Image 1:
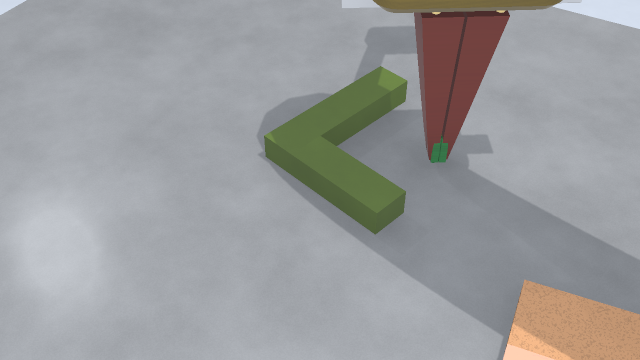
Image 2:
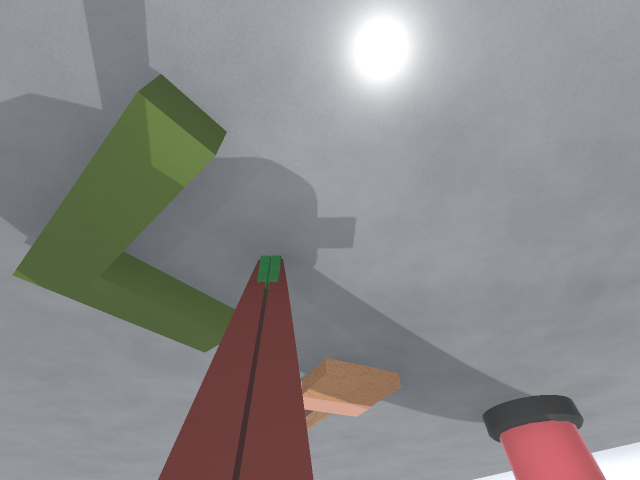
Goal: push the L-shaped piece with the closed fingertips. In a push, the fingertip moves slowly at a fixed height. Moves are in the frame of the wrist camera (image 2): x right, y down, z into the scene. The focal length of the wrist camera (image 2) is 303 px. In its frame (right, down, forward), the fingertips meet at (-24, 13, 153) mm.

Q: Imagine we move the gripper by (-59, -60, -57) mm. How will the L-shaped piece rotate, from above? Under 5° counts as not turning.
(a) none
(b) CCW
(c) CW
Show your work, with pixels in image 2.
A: The push goes from (272, 266) to (57, 91).
In image 2, it goes mostly left.
The center of mass is at (136, 254). Projected to the push's height, it's at (138, 250).
The push's line passes above the center of mass.
Pushing left, above the center of mass, turns it counterclockwise.
Answer: b
